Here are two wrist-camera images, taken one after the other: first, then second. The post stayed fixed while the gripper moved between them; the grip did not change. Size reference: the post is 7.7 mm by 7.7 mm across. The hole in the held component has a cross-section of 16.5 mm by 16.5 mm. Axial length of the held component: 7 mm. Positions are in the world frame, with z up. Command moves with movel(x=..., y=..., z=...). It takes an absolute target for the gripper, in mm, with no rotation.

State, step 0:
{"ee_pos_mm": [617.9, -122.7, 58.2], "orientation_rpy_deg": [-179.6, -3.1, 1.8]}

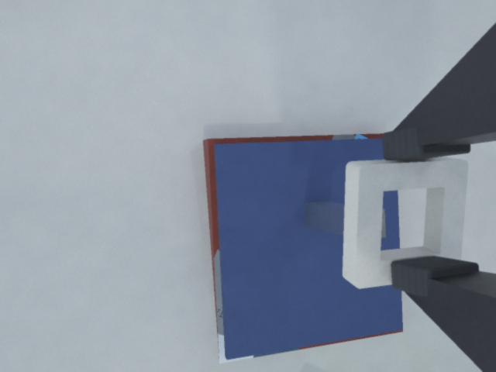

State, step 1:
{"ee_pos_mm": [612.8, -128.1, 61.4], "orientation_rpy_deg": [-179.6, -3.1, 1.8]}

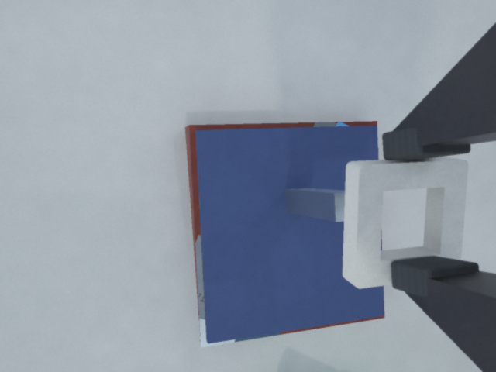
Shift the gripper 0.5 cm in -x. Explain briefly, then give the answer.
Now at [612.8, -128.1, 61.4]
Move by [-5.0, 0.0, 0.0]
x: 612.8 - 5.0 = 607.8
y: -128.1 + 0.0 = -128.1
z: 61.4 + 0.0 = 61.4
Answer: movel(x=607.8, y=-128.1, z=61.4)
